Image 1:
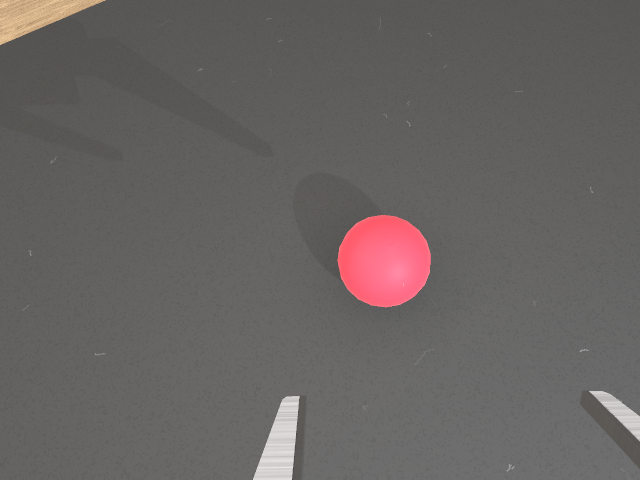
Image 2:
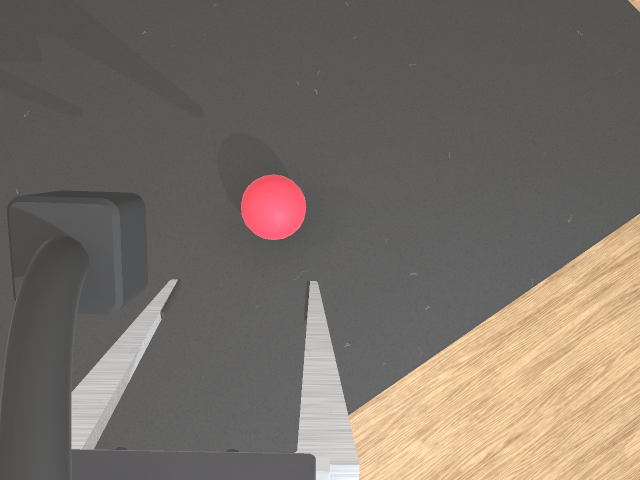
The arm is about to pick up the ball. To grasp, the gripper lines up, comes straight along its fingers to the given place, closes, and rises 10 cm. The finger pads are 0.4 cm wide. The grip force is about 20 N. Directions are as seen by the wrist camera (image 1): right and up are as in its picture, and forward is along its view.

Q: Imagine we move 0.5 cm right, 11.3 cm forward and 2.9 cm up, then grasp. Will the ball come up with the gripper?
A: Yes
